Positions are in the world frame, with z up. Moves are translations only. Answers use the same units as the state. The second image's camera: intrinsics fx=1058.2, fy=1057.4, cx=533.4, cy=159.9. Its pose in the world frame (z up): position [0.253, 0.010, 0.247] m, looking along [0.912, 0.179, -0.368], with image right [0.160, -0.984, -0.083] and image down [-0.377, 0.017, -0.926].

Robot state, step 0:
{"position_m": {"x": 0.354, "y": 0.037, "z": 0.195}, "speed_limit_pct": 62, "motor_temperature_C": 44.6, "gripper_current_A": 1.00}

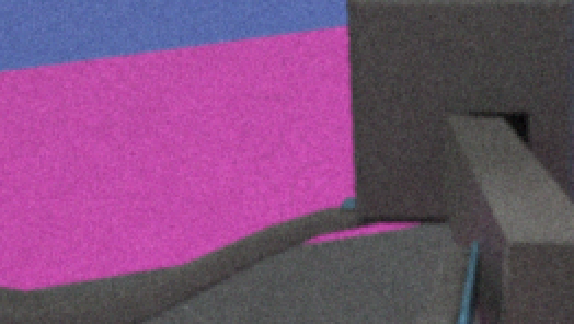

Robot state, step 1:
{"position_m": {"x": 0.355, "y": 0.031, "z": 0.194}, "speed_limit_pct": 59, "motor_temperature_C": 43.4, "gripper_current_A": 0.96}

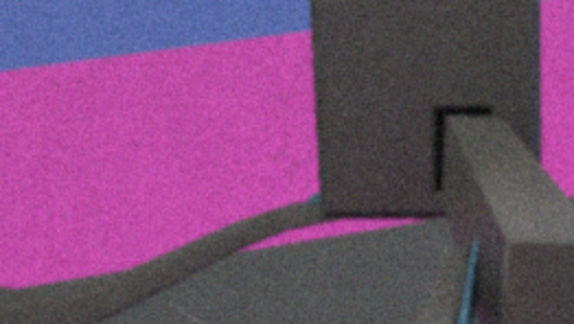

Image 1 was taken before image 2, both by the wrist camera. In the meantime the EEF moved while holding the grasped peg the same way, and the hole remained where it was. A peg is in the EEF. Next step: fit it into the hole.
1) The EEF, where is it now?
{"x": 0.355, "y": 0.031, "z": 0.194}
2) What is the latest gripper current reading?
0.96 A
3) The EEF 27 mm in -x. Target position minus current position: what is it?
{"x": -0.027, "y": 0.000, "z": 0.000}
